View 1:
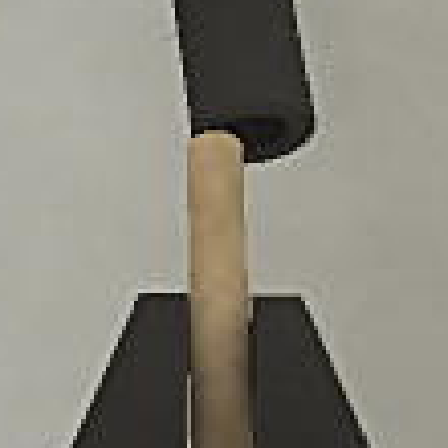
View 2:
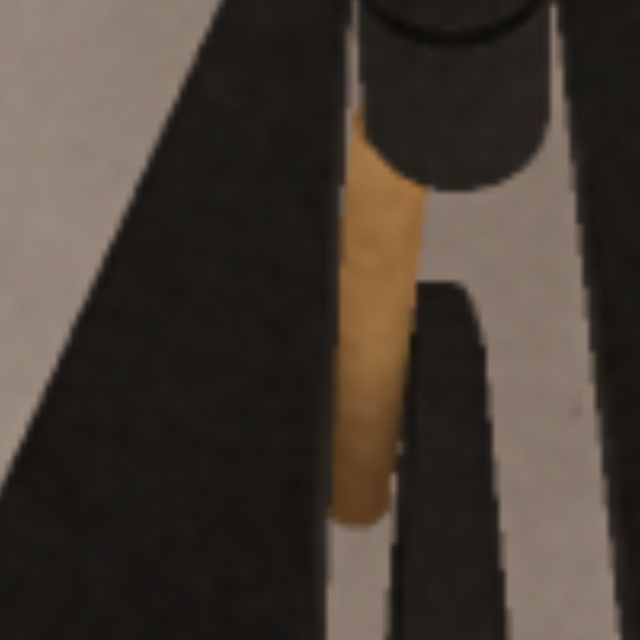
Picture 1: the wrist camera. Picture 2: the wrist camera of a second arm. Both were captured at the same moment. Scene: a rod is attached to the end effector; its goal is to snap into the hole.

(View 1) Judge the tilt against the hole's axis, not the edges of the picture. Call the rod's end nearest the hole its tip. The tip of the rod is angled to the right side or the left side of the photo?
It is angled to the right side.
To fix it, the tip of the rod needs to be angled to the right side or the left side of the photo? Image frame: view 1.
It needs to be angled to the left side.
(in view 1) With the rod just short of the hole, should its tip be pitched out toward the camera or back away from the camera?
Out toward the camera
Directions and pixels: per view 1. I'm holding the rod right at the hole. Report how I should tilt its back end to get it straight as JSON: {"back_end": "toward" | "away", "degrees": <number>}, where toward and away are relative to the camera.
{"back_end": "away", "degrees": 12}
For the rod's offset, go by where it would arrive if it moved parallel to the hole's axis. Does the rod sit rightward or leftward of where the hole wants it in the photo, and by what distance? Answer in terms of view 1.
Leftward, 4 mm
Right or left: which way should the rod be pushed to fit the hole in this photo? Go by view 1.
It should be pushed to the right.
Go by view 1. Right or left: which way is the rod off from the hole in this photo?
It's off to the left.
